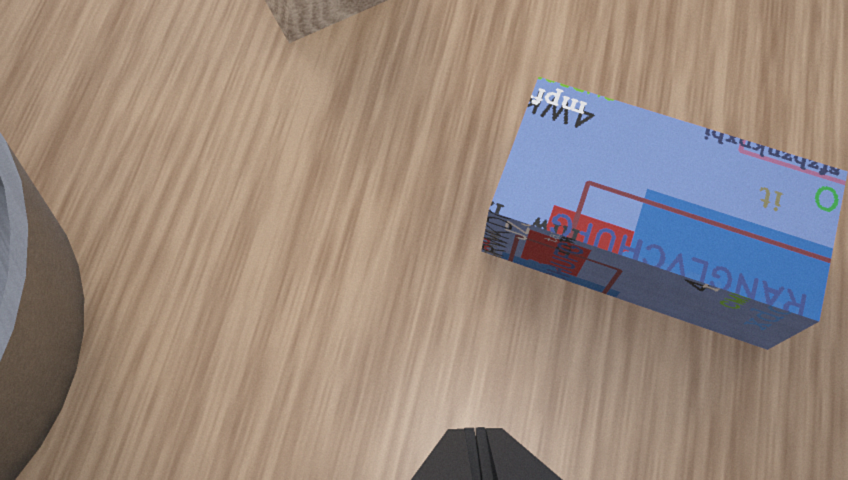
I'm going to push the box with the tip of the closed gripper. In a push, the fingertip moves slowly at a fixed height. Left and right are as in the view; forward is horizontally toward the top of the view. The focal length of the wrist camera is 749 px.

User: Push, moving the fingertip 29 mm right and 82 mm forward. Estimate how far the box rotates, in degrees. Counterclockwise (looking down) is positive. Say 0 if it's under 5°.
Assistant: -48
